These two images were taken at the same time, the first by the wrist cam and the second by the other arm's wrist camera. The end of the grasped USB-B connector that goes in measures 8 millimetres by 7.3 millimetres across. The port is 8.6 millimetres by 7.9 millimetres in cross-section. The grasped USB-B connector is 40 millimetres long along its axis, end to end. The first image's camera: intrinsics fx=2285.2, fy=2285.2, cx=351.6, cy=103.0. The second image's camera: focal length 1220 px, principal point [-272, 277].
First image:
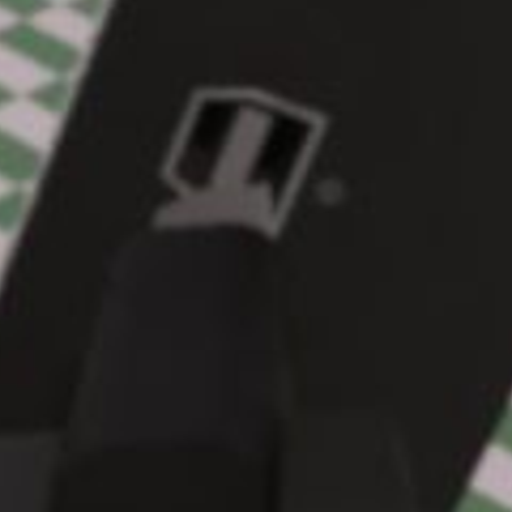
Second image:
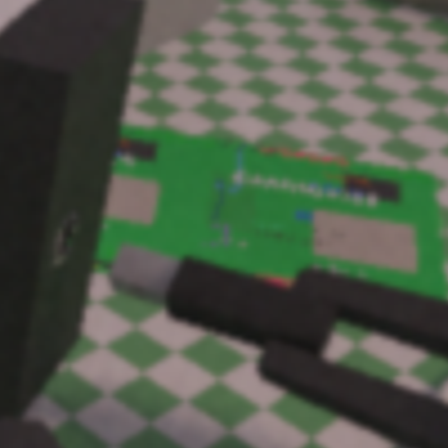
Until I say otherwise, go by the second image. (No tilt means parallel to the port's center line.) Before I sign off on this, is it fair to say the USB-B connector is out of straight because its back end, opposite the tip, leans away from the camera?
No
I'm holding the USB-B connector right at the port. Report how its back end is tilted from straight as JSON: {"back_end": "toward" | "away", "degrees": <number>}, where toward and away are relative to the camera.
{"back_end": "toward", "degrees": 2}
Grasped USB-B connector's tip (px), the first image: [218, 244]
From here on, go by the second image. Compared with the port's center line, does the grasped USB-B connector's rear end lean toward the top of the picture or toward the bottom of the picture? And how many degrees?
Up, 1 degree
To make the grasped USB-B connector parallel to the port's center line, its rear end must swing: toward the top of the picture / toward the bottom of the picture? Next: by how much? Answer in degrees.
Down, 1 degree
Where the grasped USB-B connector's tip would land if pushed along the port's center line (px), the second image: [62, 248]
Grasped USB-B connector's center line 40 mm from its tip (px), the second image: [328, 336]
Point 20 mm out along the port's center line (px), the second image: [161, 273]
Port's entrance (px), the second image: [63, 240]
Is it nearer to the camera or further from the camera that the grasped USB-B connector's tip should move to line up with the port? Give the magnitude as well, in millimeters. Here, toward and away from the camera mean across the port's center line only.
Nearer, 1.0 mm
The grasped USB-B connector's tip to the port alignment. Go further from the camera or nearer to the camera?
Nearer
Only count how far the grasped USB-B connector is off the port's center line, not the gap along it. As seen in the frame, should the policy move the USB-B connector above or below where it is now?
Above
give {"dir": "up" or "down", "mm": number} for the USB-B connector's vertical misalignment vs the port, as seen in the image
{"dir": "down", "mm": 1.6}
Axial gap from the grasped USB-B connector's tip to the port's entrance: 11.3 mm
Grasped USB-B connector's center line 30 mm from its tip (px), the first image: [183, 456]
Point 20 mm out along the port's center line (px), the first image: [225, 278]
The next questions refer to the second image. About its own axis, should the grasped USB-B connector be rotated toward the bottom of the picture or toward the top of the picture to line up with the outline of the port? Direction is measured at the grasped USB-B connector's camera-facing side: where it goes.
Up
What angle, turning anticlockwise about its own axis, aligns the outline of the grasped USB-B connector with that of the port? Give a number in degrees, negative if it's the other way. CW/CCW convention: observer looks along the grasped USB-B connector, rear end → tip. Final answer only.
-27
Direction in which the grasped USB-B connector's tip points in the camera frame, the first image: [0.01, -0.31, 0.95]
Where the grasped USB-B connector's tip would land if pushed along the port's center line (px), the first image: [227, 178]
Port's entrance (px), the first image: [240, 155]
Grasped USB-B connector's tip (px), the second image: [116, 267]
